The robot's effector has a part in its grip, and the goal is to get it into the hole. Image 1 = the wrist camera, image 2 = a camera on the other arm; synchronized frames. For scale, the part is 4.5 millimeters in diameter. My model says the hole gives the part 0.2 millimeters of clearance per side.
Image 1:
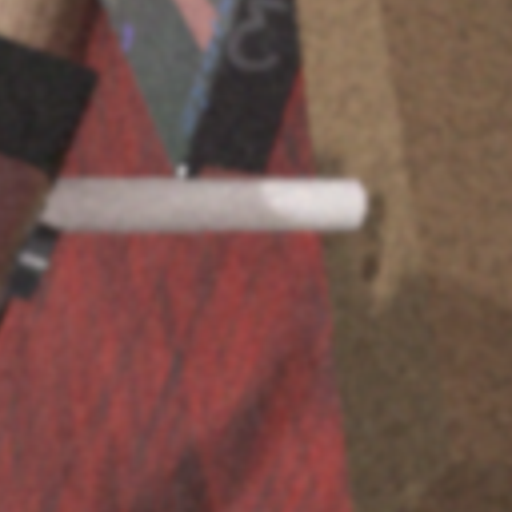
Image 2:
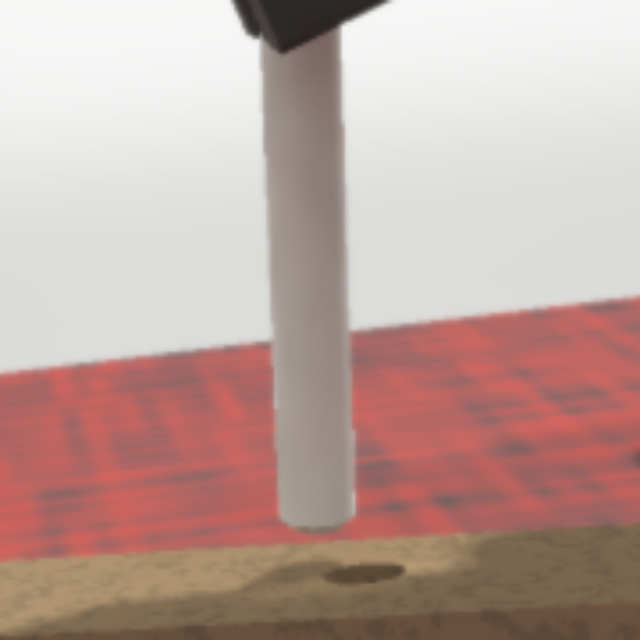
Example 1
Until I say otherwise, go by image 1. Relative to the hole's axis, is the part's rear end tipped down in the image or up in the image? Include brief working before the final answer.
Tip at (362, 205)
20 mm back along its center line: (148, 205)
If it were straight, that would be at (154, 174)
The difference has a component of 31.8 px down in the image
At about 11.81 px/mm, that's 31.8 / 11.81 = 2.7 mm
Its rear end leans asin(2.7 / 20) = 8° that way, so its tip points up in the image
=> down

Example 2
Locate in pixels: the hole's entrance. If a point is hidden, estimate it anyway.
(372, 257)

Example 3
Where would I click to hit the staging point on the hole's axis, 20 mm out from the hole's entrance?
(165, 230)

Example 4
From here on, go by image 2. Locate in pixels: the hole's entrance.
(364, 573)

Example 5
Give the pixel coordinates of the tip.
(317, 525)

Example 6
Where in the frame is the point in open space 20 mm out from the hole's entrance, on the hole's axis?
(330, 221)

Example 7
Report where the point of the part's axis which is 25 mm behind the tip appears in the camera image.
(302, 92)

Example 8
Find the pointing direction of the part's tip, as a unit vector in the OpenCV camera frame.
[0.03, 0.89, 0.45]

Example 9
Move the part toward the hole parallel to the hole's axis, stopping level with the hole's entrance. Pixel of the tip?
(321, 562)

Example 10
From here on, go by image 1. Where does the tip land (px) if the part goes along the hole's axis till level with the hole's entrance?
(383, 208)

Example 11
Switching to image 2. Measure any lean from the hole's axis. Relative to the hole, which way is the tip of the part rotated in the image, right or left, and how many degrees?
Left, 4 degrees

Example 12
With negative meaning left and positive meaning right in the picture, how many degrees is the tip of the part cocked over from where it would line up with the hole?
-4°
